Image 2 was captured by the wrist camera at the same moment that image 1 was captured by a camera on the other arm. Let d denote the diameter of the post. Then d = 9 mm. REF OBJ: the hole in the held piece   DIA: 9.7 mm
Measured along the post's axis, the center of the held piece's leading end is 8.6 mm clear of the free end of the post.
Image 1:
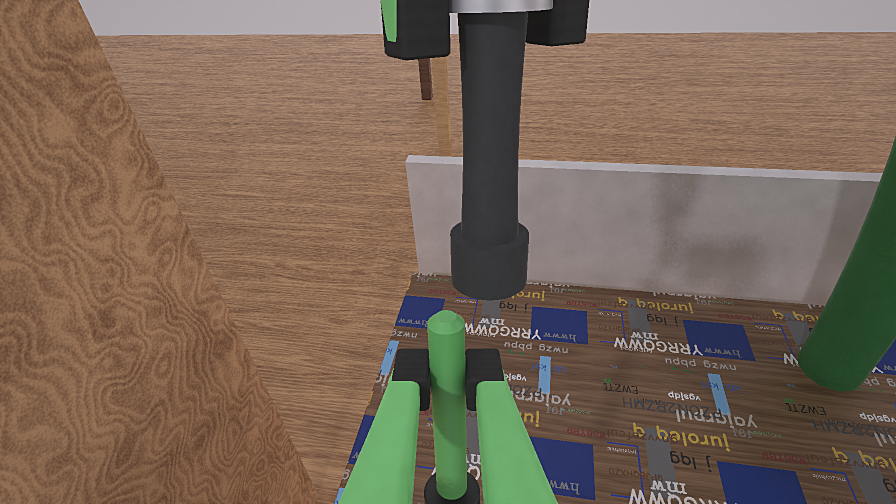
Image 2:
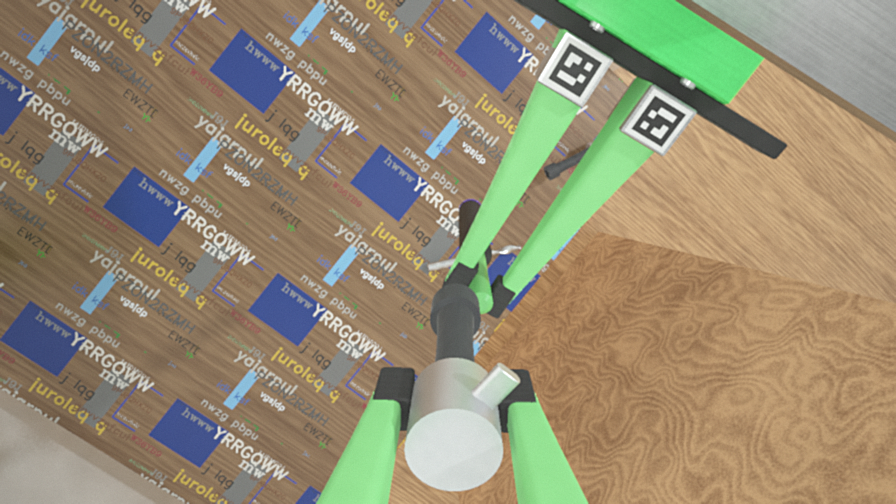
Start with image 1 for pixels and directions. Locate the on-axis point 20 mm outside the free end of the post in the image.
x=443, y=240
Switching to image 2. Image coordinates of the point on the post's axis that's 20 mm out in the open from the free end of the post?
x=483, y=328
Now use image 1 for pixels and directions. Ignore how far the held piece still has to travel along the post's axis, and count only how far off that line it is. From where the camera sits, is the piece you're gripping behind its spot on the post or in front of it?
Behind
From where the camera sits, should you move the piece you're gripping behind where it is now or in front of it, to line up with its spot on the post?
In front
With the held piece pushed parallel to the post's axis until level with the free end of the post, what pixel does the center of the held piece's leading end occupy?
x=488, y=311
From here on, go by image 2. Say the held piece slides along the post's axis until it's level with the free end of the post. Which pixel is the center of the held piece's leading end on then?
x=455, y=296
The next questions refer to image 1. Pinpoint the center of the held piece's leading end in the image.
x=488, y=280
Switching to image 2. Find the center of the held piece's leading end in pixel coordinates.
x=455, y=305
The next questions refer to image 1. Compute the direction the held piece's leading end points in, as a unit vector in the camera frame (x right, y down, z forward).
[0.03, 0.88, 0.47]
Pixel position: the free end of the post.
x=445, y=316
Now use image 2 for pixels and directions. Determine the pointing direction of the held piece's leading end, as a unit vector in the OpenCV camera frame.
[0.02, -0.30, 0.95]
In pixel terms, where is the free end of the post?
x=481, y=305
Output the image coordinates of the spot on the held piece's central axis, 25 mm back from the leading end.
x=455, y=337
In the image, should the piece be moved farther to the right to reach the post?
Yes
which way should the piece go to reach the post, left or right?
right
